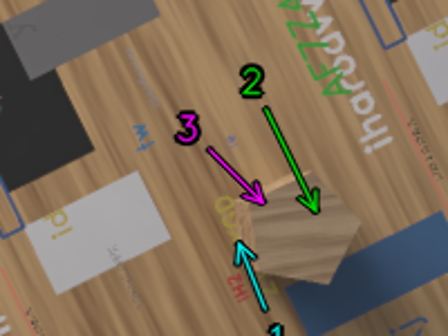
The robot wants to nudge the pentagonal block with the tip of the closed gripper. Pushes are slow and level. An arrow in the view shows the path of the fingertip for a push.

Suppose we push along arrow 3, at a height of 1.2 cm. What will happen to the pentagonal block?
It slides along with almost no turn.
